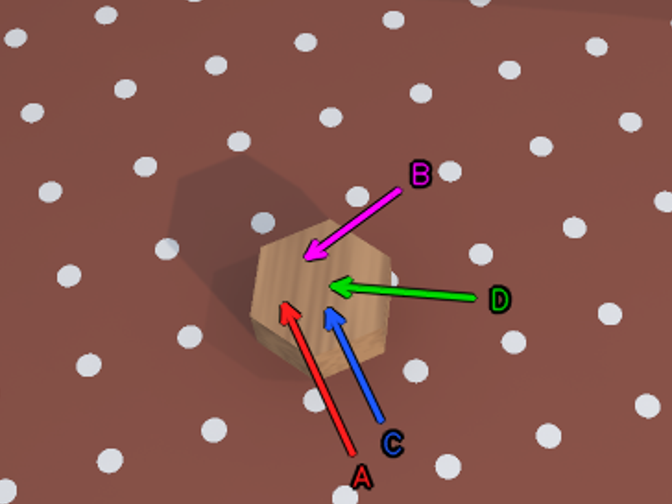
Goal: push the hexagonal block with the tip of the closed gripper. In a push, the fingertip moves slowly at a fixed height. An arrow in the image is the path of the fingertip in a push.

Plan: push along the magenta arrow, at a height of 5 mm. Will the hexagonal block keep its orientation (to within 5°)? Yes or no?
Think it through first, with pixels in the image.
The push goes from (398, 190) to (308, 257).
In the image, it goes mostly left.
The center of mass is at (323, 300). Projected to the push's height, it's at (324, 306).
The push's line passes above the center of mass.
Pushing left, above the center of mass, turns it counterclockwise.
Answer: No
